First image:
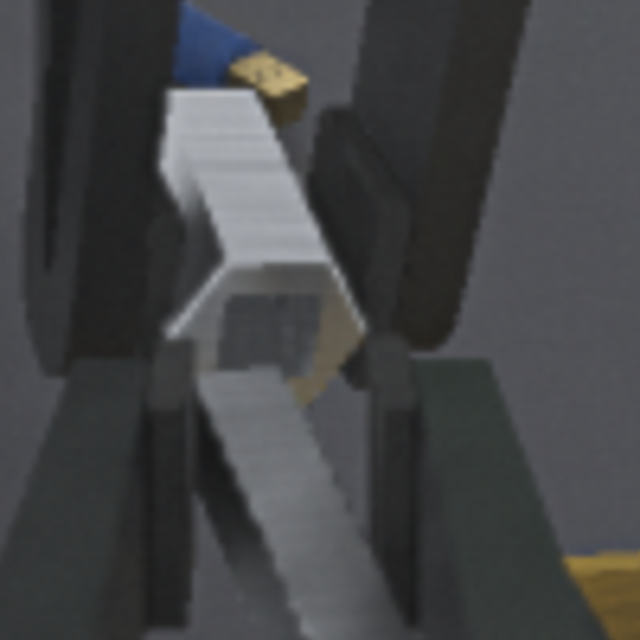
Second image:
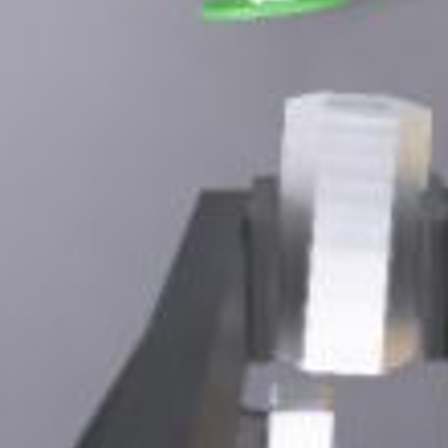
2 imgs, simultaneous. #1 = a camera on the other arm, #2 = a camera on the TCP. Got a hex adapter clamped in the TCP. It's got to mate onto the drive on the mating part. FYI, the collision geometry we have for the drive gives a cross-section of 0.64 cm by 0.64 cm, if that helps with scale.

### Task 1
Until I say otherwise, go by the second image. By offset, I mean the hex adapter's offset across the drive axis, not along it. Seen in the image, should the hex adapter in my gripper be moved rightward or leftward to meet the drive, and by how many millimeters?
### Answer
Leftward, 3.9 mm

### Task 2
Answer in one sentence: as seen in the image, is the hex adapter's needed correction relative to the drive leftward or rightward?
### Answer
Its needed correction is leftward.
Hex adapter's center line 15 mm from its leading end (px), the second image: x=352, y=200
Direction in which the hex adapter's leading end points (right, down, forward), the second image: [-0.07, 0.99, 0.07]
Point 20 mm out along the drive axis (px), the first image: x=148, y=233
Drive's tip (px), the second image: x=300, y=391
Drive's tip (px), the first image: x=226, y=402
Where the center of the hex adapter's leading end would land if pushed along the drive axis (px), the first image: x=288, y=376
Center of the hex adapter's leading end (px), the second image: x=341, y=354
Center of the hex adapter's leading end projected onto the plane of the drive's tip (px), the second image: x=341, y=398
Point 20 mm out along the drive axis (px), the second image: x=297, y=190
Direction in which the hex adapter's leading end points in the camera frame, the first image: [0.22, 0.45, -0.86]
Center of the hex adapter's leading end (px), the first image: x=268, y=337

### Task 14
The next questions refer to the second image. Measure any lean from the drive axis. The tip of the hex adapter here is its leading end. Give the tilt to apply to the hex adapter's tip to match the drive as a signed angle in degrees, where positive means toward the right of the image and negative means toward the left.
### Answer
+5°

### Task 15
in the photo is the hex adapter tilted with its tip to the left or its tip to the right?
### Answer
left

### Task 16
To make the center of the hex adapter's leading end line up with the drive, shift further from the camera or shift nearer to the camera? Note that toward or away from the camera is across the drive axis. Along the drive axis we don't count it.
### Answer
Further

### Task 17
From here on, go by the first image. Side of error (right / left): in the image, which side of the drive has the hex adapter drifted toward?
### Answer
Right

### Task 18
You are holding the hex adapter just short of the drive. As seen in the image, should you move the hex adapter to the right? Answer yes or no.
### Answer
No
